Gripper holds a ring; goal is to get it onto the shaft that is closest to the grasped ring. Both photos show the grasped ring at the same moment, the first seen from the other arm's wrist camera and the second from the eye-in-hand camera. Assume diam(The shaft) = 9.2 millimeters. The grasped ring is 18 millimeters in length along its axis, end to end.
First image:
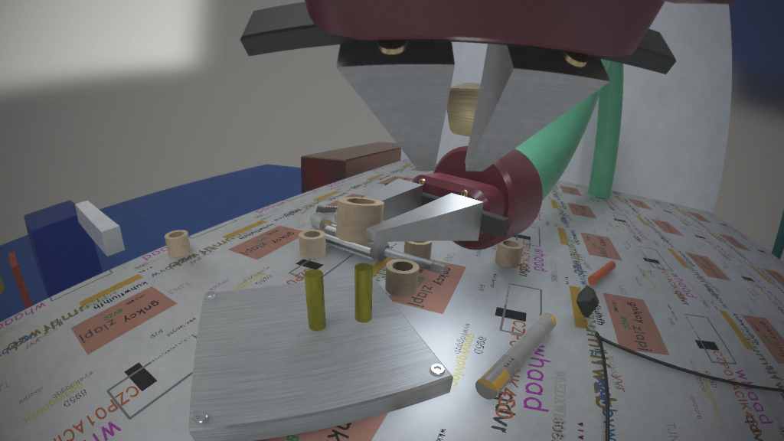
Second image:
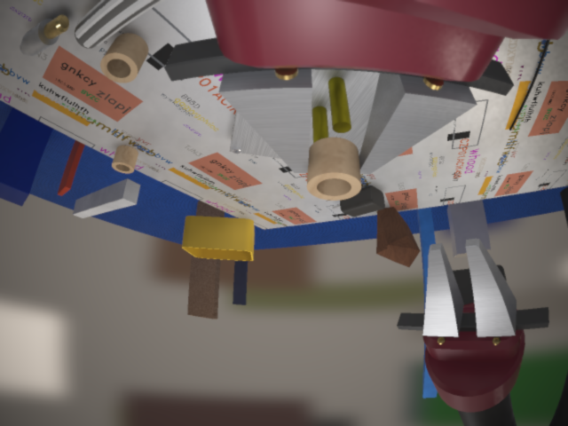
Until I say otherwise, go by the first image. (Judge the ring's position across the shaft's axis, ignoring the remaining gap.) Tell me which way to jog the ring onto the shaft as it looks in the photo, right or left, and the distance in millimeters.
Right, 3 millimeters

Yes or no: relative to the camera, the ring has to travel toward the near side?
Yes

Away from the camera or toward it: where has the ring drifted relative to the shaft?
Away from it

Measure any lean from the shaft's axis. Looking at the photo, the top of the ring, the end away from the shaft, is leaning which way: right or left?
right

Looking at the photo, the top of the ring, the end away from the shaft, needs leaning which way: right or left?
left

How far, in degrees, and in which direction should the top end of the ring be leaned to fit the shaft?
3° to the left

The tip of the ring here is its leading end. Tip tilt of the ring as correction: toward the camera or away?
As correction, the tip should be tilted 6° away from the camera.
